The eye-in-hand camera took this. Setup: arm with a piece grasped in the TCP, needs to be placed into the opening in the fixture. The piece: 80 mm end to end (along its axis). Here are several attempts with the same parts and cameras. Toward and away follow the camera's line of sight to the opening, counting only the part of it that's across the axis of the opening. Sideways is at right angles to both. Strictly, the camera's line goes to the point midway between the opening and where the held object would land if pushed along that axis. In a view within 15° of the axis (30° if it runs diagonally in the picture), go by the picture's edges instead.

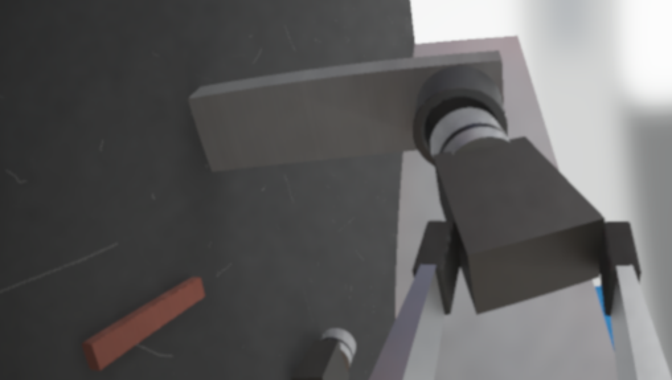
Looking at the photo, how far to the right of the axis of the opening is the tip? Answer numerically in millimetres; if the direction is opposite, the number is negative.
2

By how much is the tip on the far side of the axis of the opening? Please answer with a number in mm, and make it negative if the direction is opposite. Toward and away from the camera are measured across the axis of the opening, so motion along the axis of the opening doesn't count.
1

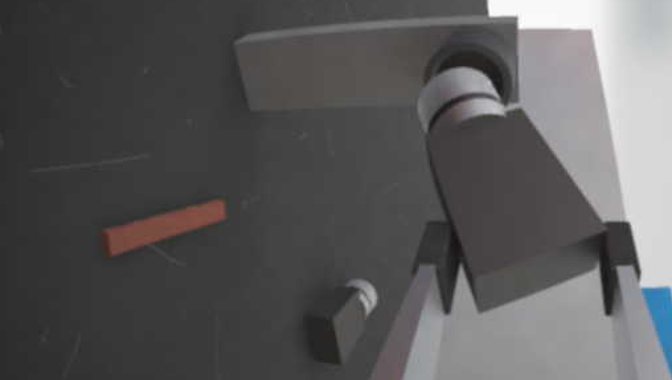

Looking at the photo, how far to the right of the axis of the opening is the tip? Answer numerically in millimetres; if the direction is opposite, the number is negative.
-3

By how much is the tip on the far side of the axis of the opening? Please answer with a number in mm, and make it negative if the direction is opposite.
-6

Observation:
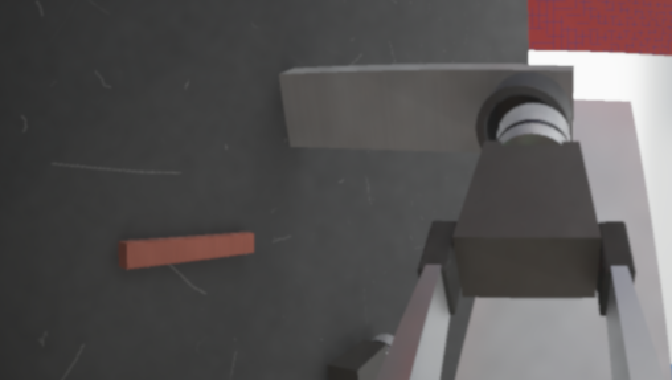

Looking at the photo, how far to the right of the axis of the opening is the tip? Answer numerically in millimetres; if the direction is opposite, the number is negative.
5

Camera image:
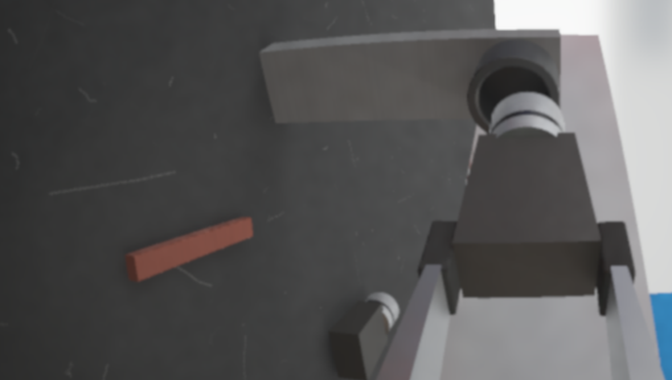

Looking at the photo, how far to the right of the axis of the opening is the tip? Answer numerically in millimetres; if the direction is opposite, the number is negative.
7

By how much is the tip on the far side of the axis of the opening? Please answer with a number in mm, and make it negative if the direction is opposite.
3

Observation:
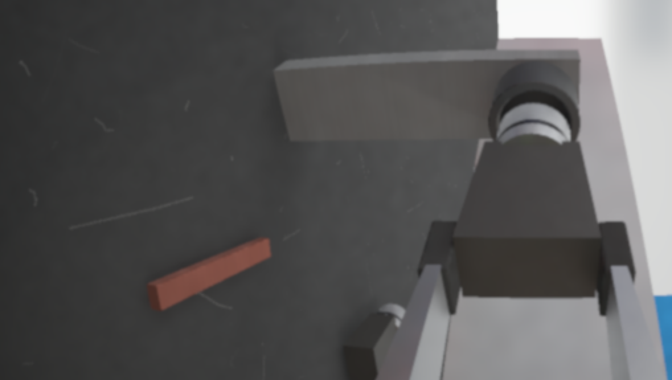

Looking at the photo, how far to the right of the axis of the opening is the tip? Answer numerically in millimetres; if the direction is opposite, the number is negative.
0

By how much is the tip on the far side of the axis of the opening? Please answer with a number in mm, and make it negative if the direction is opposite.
0

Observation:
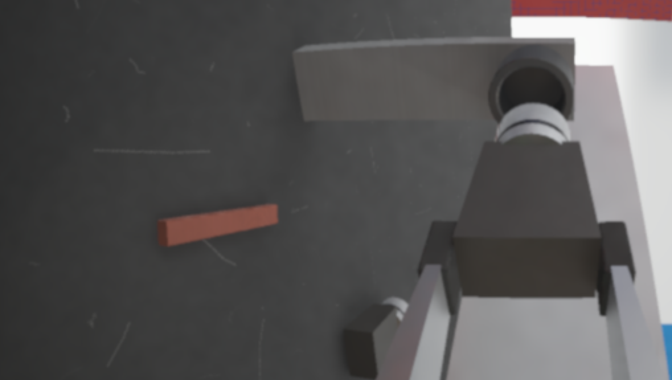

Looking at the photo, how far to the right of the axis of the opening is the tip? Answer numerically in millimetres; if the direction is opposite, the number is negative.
4

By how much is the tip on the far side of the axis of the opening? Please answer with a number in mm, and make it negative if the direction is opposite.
5

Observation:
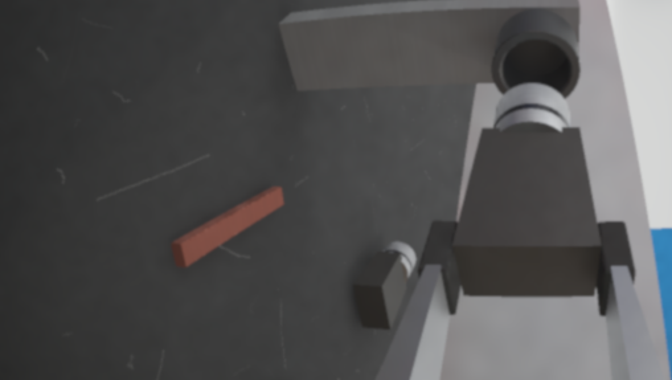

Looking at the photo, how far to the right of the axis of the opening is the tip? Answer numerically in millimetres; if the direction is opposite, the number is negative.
-1

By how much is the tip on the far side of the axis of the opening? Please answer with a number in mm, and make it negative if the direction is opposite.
4

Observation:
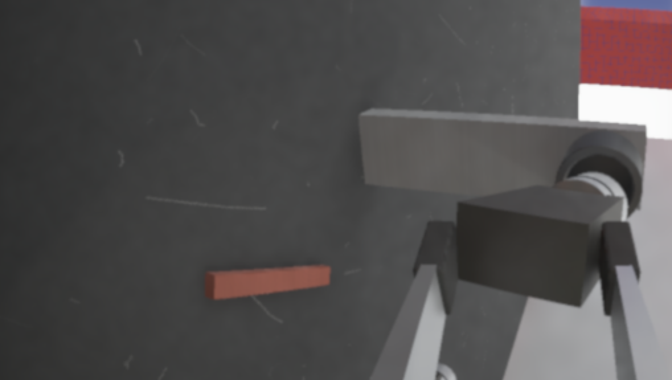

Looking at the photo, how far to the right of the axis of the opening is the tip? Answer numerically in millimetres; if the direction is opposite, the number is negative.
0

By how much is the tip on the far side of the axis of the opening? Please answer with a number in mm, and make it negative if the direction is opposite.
3
